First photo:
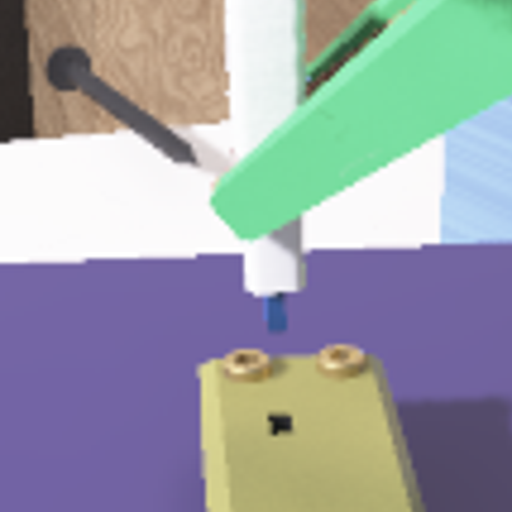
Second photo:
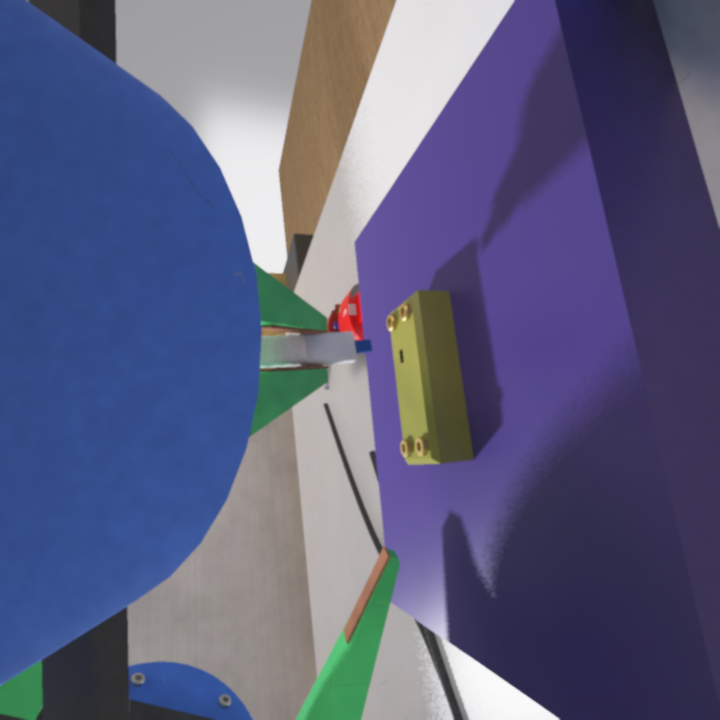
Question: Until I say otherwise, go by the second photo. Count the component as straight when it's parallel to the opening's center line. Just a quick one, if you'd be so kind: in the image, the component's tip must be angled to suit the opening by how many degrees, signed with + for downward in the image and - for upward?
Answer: +3°

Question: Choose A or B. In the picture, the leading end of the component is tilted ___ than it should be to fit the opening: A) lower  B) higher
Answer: B

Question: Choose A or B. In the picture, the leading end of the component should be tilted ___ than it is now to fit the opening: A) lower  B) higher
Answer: A

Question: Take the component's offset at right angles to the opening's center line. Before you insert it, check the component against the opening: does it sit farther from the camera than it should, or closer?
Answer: Farther

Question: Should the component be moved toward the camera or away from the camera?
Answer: toward the camera

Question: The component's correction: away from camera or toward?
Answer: Toward the camera.

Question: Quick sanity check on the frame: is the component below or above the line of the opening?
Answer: Above
